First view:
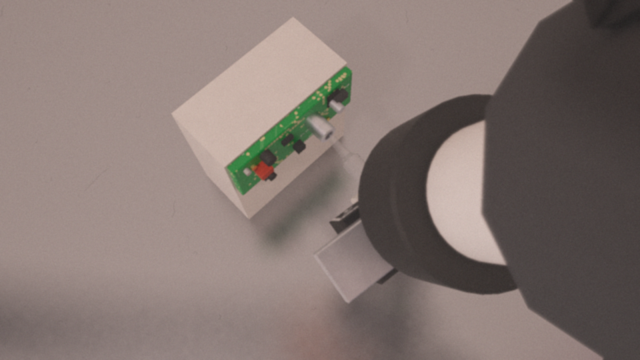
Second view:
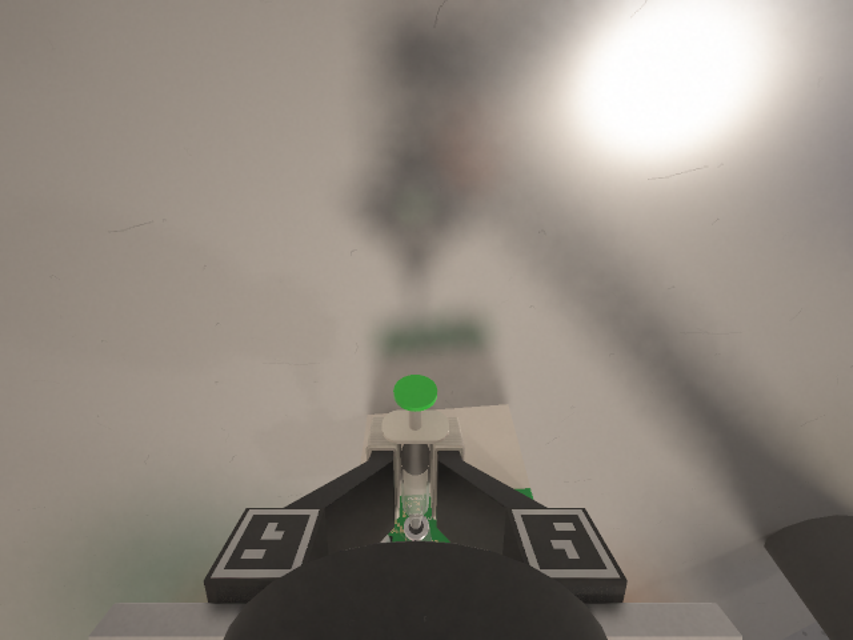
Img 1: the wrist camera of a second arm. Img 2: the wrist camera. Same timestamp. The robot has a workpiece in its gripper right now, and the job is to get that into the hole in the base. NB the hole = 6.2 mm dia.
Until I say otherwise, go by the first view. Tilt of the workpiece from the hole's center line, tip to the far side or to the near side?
far side

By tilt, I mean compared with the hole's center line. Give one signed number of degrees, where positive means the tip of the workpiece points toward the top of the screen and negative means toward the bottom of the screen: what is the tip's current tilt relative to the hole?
6.2

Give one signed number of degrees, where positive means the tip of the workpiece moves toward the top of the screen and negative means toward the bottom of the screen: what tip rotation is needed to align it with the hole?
-6.2
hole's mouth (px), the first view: (329, 135)
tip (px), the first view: (332, 138)
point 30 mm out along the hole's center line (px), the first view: (369, 173)
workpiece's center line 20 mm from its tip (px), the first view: (356, 166)
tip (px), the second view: (415, 523)
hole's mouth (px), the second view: (416, 526)
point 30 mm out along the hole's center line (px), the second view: (406, 488)
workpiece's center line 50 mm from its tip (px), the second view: (415, 450)
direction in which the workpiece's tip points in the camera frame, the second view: [0.00, 0.81, 0.59]
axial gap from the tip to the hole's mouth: 2.5 mm
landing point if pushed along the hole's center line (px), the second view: (416, 525)
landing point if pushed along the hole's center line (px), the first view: (329, 135)
